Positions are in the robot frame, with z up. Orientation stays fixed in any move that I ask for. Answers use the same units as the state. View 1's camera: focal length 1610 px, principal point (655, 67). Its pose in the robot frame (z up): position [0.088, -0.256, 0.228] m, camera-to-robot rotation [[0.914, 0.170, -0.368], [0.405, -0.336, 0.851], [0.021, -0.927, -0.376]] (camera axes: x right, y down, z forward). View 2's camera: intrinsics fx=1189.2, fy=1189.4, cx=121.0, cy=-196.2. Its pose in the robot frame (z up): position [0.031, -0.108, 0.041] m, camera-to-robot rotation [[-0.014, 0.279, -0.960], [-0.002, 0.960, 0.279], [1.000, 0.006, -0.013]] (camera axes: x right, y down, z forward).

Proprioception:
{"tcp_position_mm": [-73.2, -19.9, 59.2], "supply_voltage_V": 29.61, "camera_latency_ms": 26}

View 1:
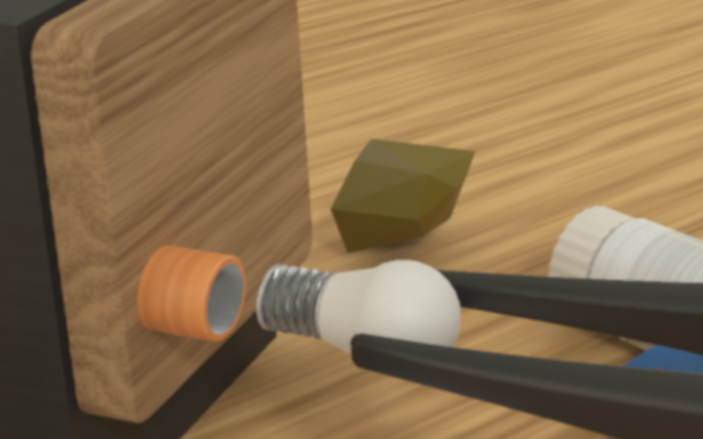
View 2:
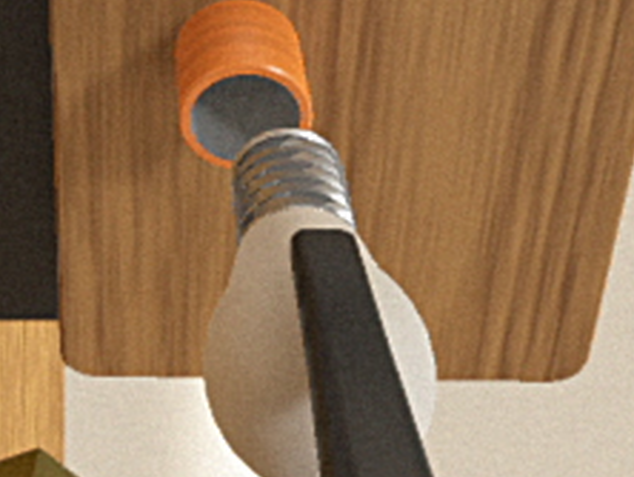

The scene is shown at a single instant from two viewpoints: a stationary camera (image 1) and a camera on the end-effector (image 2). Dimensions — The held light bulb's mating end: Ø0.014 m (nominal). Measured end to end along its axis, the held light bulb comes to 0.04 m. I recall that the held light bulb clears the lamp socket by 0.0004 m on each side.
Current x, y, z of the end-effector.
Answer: [-73.2, -19.9, 59.2]

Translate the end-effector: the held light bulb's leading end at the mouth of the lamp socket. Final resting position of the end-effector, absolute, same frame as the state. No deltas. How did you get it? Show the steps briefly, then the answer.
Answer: Now at [-73.2, -19.9, 59.2]
Move by [-12.3, 0.4, -3.9]
x: -73.2 - 12.3 = -85.5
y: -19.9 + 0.4 = -19.5
z: 59.2 - 3.9 = 55.3
Final answer: [-85.5, -19.5, 55.3]
